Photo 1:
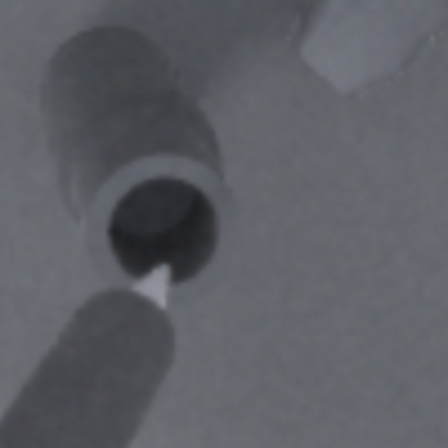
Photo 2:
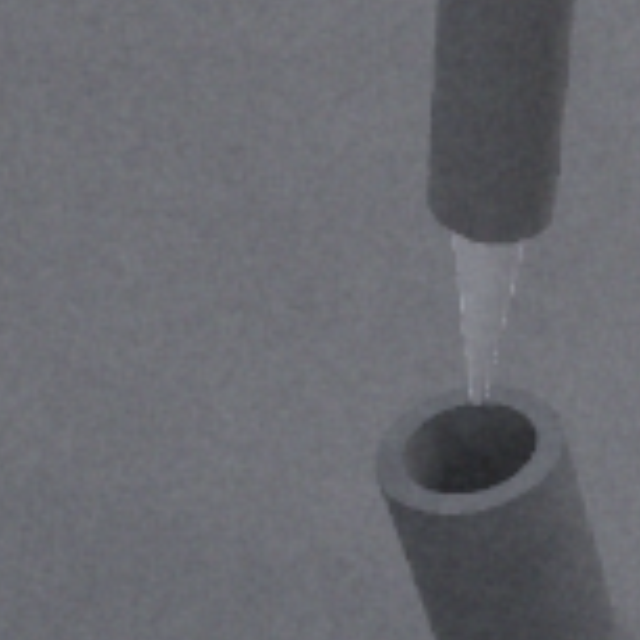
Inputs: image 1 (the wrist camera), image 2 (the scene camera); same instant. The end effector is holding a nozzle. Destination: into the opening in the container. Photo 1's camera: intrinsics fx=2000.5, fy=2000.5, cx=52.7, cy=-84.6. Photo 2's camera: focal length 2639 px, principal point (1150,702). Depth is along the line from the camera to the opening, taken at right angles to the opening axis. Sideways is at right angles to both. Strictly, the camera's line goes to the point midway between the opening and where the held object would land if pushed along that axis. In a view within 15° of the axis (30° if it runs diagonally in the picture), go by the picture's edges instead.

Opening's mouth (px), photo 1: (163,231)
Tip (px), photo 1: (164,269)
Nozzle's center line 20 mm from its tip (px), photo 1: (120,343)
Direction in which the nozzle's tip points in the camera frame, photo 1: [0.23, -0.13, 0.96]
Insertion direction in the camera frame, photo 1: [-0.05, -0.09, 0.99]
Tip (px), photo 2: (477,400)
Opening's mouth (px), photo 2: (469,447)
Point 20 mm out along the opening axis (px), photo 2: (402,237)
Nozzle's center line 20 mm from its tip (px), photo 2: (492,194)
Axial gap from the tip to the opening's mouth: 2.1 mm
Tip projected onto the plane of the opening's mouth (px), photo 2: (483,421)
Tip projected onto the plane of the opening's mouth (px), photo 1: (162,263)
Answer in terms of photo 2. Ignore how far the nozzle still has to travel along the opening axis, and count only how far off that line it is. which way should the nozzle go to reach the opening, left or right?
left
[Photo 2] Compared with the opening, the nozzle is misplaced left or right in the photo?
Right
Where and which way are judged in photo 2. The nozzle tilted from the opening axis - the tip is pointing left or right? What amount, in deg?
15° left
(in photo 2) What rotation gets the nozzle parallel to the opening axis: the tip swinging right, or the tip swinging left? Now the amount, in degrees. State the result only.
15° right
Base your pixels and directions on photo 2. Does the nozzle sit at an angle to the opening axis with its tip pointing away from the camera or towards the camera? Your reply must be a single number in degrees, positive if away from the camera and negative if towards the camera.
6
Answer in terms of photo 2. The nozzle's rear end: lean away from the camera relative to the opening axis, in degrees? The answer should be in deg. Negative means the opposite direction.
-6
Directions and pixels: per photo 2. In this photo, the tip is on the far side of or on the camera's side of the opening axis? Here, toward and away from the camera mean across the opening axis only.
Far side
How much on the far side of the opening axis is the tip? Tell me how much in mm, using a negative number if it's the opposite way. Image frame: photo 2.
2.5
